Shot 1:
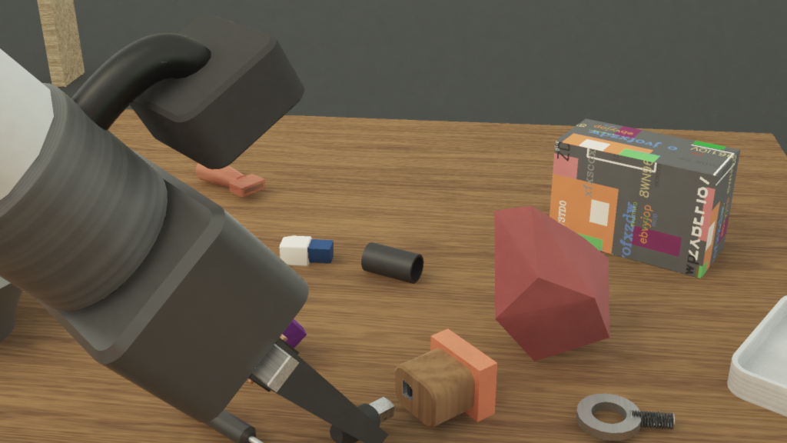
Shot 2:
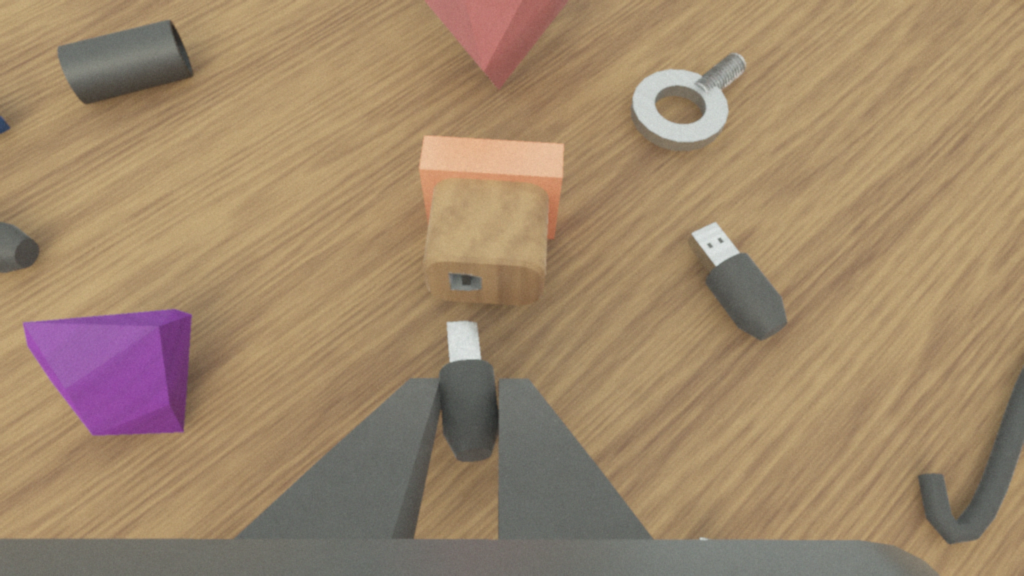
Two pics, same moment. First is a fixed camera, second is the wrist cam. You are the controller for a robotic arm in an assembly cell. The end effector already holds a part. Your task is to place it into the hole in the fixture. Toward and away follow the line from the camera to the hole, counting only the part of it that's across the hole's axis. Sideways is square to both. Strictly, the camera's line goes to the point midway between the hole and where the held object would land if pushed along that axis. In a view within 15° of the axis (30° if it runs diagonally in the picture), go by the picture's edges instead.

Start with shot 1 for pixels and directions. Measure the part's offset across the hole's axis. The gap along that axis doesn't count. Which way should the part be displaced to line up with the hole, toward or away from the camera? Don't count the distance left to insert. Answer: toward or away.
toward
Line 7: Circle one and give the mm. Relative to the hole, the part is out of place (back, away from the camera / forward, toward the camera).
Back, away from the camera, 3.1 mm
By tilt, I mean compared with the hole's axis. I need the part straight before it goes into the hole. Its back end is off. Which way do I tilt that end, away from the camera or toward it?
Away from the camera.
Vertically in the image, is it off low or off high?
Low
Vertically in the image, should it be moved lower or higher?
Higher
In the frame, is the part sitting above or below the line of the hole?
Below
